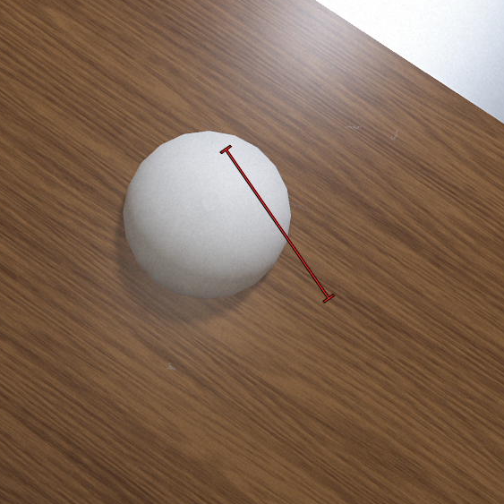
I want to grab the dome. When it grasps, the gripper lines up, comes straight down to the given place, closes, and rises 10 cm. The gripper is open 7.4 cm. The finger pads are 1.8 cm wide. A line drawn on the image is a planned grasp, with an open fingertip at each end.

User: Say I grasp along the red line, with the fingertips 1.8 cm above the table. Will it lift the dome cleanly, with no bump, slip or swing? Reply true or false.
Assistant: false
